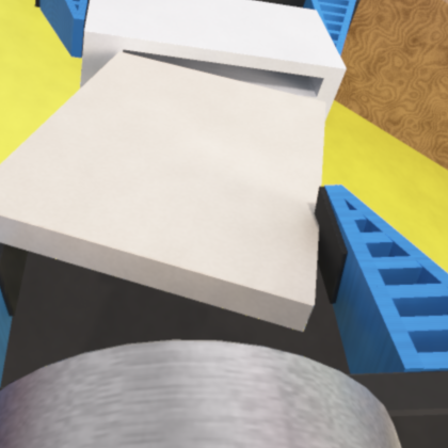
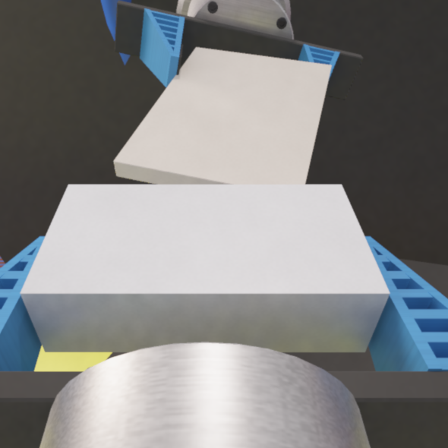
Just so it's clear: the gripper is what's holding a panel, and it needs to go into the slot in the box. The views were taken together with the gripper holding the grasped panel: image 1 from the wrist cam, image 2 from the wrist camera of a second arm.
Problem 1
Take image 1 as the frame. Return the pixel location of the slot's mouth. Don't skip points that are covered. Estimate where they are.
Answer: (222, 74)
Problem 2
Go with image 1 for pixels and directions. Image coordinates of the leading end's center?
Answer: (218, 86)
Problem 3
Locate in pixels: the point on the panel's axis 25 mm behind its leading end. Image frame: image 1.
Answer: (201, 119)
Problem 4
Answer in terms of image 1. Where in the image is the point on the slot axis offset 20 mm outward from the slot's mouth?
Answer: (229, 110)
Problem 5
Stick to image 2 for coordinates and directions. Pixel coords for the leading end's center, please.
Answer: (203, 186)
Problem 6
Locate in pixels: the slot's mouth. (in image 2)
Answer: (195, 205)
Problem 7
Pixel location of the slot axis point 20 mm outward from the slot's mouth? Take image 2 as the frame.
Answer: (196, 170)
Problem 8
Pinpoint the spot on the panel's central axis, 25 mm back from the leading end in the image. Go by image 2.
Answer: (224, 141)
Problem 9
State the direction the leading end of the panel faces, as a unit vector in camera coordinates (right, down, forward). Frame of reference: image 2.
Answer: [-0.29, 0.72, -0.63]
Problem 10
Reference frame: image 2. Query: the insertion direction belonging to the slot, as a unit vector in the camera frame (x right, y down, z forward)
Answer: [0.00, 0.66, -0.75]
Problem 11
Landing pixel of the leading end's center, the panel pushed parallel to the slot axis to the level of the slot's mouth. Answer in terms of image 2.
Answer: (203, 203)
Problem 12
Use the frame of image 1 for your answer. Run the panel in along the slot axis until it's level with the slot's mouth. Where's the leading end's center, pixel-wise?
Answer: (215, 70)
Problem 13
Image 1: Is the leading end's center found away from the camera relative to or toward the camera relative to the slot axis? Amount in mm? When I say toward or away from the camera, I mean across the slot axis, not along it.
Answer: Toward, 1.7 mm
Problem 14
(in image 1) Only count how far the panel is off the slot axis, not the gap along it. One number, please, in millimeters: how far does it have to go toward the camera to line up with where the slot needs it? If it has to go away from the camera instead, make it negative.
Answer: -1.7 mm
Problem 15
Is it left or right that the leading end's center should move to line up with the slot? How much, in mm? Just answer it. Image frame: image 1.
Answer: Right, 2.0 mm
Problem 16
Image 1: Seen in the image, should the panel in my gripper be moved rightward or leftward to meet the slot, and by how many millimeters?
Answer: Rightward, 2.0 mm
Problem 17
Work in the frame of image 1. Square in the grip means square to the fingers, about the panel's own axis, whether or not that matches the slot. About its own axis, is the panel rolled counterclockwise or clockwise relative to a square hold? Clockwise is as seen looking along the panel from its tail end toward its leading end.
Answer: Clockwise
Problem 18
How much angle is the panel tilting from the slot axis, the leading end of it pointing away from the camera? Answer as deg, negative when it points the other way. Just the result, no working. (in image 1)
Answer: 13
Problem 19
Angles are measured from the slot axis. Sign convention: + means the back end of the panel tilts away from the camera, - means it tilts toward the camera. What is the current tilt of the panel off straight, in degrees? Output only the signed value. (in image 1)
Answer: -13
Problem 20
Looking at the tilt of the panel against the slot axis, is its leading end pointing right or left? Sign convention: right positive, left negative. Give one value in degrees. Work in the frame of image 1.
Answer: 13
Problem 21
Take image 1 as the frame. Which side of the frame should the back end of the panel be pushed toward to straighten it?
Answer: Right
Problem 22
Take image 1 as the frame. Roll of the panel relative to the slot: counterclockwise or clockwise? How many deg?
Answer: Counterclockwise, 1 degree
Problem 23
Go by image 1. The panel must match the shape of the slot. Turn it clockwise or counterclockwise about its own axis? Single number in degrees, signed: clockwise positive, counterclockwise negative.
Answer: 1
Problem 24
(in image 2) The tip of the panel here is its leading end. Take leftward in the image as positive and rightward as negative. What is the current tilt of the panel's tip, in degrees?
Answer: 17°
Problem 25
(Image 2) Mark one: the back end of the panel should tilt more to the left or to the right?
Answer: left
